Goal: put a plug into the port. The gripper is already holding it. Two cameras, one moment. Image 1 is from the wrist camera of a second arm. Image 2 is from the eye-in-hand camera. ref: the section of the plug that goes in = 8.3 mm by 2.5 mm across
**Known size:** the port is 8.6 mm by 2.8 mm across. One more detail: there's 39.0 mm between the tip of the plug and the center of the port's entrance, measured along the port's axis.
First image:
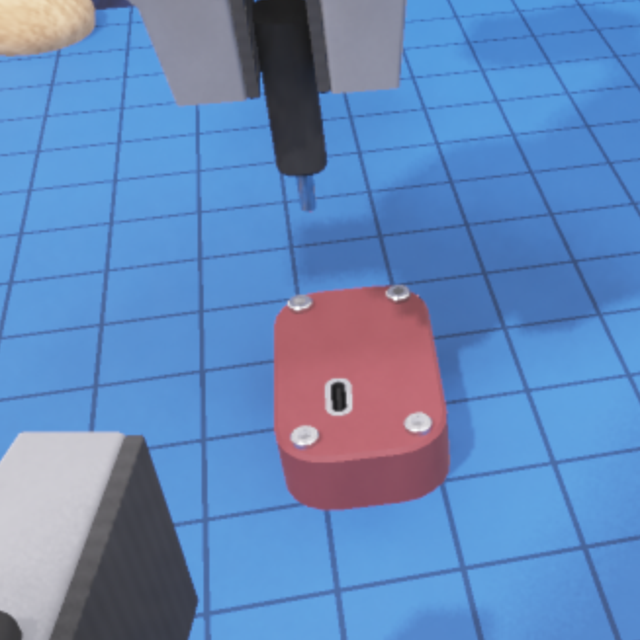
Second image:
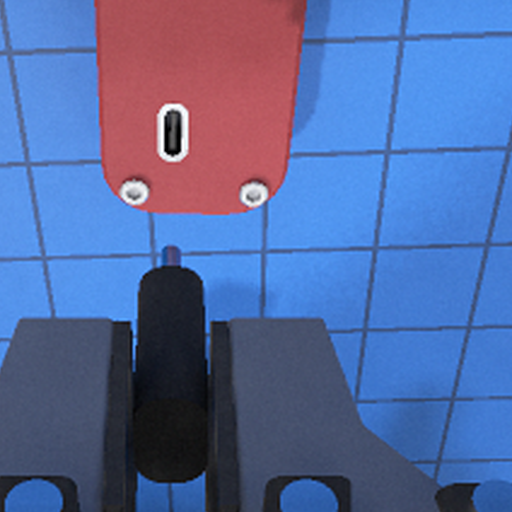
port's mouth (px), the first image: (338, 396)
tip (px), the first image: (308, 200)
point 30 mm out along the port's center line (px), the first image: (316, 258)
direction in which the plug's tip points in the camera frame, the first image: [0.01, 0.76, 0.65]
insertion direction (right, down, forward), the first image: [0.01, 0.73, 0.68]
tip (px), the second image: (171, 271)
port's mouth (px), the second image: (173, 133)
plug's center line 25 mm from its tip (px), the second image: (171, 409)
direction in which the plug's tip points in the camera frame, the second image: [0.00, -0.63, 0.78]
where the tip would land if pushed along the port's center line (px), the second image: (172, 116)
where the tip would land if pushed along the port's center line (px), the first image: (337, 386)

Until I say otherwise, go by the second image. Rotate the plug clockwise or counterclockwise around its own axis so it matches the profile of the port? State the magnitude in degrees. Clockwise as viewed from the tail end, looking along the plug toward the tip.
clockwise, 0.8 deg

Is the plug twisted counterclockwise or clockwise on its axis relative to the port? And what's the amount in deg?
counterclockwise, 0.8 deg

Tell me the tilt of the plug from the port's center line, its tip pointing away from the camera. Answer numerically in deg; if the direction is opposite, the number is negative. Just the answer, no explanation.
2.8

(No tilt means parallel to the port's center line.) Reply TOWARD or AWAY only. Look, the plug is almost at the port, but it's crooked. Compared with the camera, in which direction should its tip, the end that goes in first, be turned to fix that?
TOWARD

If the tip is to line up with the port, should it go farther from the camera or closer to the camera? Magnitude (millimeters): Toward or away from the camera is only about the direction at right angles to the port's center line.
farther, 3.0 mm

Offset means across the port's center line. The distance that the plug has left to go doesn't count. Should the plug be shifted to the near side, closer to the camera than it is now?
No
